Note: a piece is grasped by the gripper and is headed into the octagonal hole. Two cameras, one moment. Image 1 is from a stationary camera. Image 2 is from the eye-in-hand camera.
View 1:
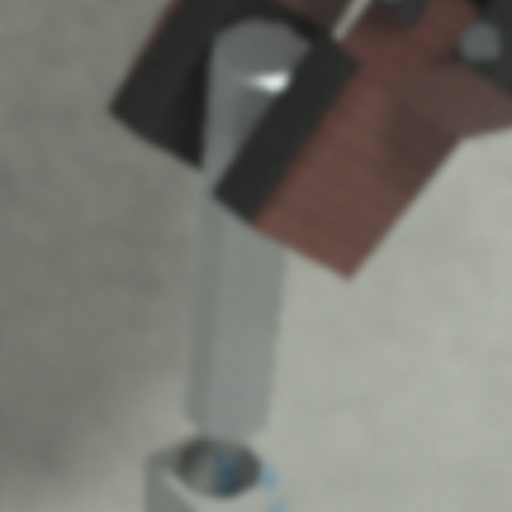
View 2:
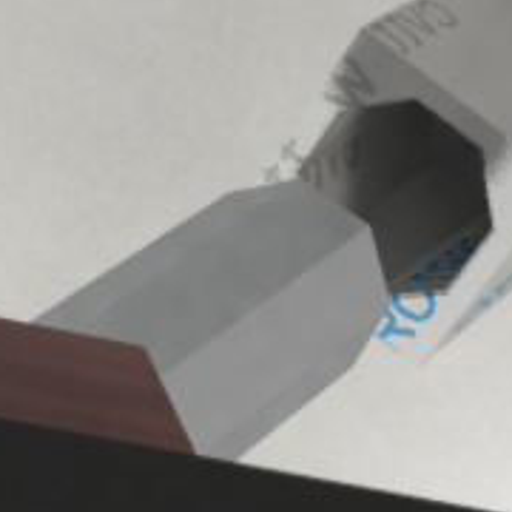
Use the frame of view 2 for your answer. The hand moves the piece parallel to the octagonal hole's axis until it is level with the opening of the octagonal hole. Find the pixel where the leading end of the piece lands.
(376, 220)

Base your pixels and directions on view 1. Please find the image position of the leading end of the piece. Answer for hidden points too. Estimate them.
(227, 413)

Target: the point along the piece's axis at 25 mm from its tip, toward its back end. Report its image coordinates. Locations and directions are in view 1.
(239, 286)

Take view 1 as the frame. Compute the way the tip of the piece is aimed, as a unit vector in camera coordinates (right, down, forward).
[-0.04, 0.62, 0.78]

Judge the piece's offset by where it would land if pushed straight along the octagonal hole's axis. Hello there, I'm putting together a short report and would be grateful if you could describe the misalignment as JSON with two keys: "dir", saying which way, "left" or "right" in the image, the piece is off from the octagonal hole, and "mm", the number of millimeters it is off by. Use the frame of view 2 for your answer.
{"dir": "left", "mm": 1}

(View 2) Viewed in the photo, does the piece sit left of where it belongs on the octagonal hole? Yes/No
Yes

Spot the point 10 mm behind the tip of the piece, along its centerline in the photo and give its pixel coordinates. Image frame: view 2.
(213, 335)

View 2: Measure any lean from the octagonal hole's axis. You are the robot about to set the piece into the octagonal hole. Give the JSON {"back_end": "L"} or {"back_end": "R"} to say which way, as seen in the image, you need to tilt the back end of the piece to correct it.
{"back_end": "R"}

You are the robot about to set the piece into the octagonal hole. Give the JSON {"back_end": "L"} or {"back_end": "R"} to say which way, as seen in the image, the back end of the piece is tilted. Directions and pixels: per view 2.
{"back_end": "L"}

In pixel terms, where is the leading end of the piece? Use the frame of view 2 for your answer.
(296, 275)

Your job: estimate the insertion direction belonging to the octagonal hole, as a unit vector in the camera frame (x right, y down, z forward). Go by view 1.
[-0.01, 0.68, 0.74]

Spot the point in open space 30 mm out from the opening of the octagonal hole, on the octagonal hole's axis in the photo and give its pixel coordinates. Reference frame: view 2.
(170, 350)

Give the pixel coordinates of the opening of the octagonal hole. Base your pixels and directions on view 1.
(218, 467)

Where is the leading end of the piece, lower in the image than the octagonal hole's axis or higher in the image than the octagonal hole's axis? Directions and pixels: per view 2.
lower

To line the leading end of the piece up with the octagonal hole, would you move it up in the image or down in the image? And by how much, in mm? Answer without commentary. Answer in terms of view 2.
1 mm up

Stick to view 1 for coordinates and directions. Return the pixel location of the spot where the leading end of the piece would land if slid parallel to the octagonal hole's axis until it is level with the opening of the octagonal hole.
(224, 473)

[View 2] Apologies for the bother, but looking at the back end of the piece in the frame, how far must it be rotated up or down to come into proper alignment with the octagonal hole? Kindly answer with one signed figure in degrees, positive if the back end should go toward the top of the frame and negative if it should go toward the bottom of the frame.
+3.8°

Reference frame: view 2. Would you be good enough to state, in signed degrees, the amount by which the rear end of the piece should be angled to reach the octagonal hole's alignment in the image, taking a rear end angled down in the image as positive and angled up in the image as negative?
-3.8°

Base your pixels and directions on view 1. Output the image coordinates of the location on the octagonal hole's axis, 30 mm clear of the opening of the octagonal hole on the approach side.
(224, 310)

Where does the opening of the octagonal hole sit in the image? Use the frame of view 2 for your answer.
(390, 201)

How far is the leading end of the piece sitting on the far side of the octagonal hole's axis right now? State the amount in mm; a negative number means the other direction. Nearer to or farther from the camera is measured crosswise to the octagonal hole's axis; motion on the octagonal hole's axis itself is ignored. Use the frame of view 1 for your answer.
-1

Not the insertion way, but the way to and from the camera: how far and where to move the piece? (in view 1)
1 mm farther from the camera

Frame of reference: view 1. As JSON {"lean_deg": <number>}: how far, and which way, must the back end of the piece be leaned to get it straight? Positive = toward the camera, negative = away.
{"lean_deg": -3.9}

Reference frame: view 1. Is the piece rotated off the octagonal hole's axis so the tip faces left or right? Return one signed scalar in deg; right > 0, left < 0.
-2.2

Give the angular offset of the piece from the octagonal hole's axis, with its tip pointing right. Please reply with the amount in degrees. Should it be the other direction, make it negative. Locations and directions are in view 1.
-2.2
